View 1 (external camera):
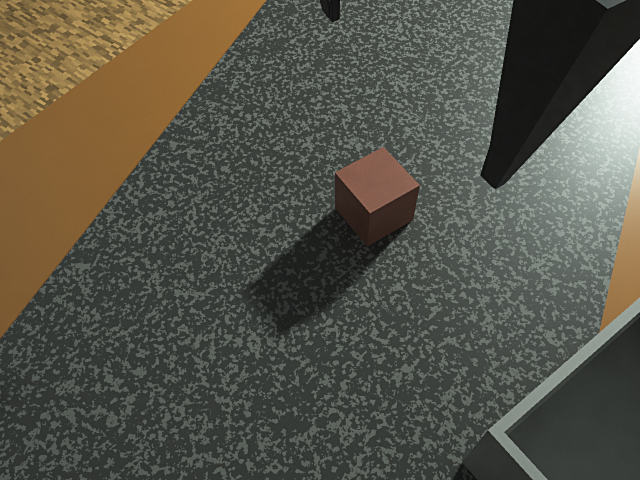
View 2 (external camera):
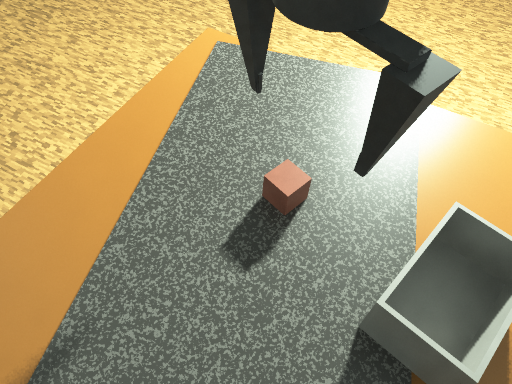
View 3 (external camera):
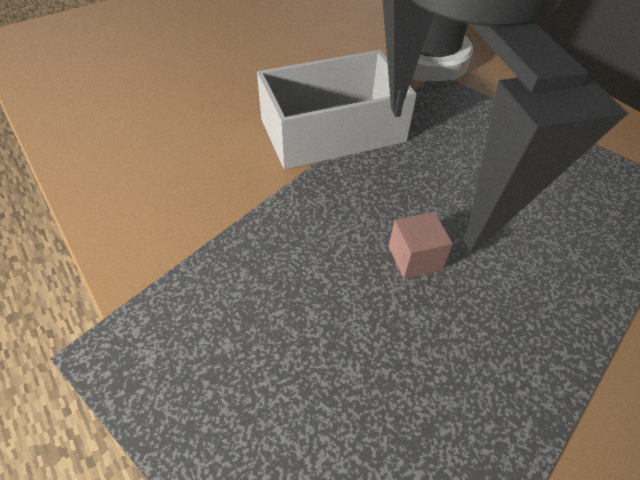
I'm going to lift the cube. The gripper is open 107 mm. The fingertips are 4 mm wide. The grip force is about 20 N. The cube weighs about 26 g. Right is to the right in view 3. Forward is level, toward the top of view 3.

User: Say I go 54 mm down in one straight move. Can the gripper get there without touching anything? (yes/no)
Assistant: yes
